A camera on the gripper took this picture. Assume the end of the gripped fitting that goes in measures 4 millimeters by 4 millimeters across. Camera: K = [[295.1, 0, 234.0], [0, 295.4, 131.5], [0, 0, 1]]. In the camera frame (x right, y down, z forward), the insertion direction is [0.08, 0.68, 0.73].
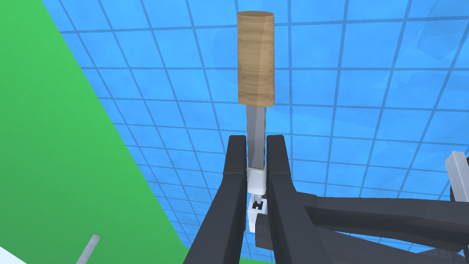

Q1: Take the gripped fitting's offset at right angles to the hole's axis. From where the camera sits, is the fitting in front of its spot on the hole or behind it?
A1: in front
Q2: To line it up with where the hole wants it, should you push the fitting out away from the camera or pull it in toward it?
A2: Push out
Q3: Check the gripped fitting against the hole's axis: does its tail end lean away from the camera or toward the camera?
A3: away
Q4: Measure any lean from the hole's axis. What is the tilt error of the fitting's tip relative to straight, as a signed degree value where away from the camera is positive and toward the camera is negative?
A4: -5.0°
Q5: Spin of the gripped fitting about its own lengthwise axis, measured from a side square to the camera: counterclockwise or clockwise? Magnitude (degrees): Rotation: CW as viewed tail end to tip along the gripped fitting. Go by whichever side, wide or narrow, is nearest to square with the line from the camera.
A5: Can't tell exactly from this view: probably between 35.0 deg clockwise and 4.0 deg clockwise. A closer look or another angle would help.
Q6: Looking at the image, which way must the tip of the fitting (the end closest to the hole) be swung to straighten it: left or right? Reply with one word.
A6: right
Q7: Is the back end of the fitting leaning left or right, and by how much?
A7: Right, 1.5°
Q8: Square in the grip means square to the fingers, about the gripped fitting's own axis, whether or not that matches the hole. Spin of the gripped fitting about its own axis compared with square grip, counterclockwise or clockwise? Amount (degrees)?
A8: Hard to tell from this view: probably between 33.0 deg clockwise and 2.0 deg clockwise. I'd look again from closer, or from another side.
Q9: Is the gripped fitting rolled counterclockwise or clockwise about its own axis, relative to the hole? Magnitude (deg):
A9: Can't tell exactly from this view: probably between 5.0 deg clockwise and 26.0 deg counterclockwise. A closer look or another angle would help.
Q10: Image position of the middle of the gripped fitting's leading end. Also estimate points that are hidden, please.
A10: [256, 199]
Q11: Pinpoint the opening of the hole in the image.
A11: [257, 204]
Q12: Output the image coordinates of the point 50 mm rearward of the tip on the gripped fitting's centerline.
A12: [256, 111]
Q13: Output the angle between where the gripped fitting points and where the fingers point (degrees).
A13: 74.3 deg
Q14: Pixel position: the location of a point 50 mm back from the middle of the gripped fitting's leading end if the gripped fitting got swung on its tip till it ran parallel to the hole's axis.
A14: [252, 120]
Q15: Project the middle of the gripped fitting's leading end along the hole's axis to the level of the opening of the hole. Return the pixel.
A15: [257, 208]
